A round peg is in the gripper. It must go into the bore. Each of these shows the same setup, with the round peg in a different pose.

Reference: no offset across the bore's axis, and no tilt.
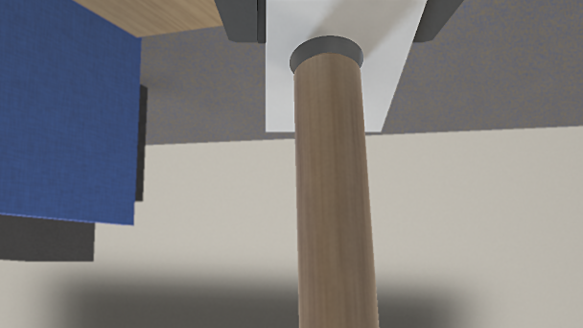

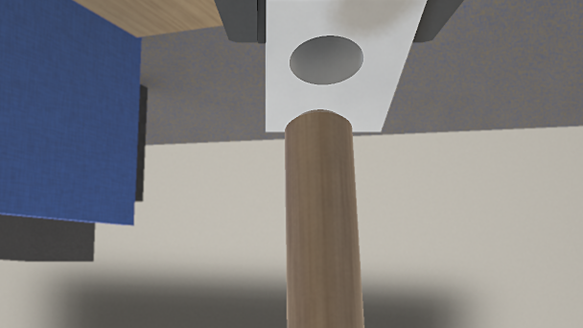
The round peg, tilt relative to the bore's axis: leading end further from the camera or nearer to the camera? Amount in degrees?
0°

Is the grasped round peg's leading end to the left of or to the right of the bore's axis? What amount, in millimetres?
Left, 2 mm

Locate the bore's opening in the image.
[326, 61]

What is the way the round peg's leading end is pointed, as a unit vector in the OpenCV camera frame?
[0.00, -0.94, 0.35]

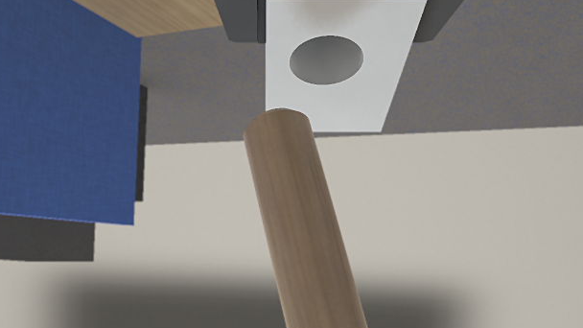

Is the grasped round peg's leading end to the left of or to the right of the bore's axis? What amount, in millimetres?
Left, 9 mm

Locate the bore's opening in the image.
[326, 61]

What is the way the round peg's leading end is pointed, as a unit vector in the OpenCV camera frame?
[-0.20, -0.91, 0.35]

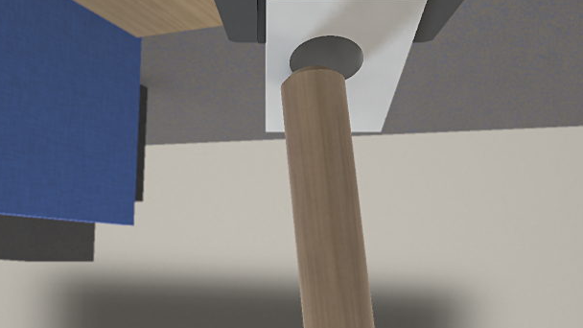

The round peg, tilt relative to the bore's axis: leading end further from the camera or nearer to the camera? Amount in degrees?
Nearer, 11°

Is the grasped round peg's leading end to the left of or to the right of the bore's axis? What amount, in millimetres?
Left, 3 mm

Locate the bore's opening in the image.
[326, 61]

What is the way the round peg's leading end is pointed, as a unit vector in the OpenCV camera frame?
[-0.09, -0.98, 0.17]
